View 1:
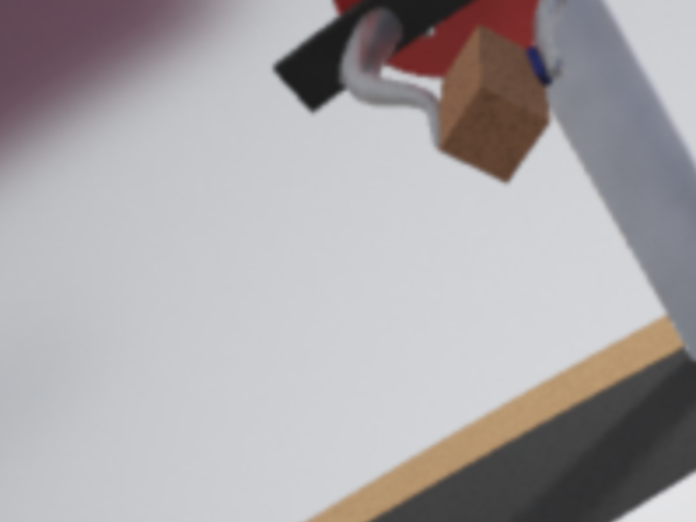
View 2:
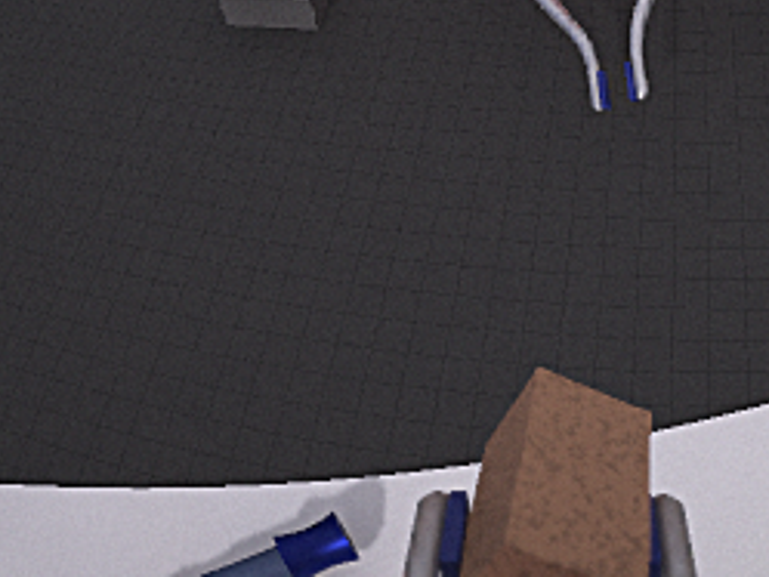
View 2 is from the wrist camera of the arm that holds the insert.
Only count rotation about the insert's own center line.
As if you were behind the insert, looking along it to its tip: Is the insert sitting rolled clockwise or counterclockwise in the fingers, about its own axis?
Clockwise
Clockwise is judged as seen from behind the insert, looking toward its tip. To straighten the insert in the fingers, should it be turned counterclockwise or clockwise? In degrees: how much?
Counterclockwise, 26 degrees
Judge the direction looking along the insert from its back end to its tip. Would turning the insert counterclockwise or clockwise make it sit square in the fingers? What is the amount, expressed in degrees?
Counterclockwise, 26 degrees
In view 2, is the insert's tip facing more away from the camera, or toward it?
Away
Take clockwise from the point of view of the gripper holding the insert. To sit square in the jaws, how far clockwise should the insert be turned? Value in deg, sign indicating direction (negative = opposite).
-26
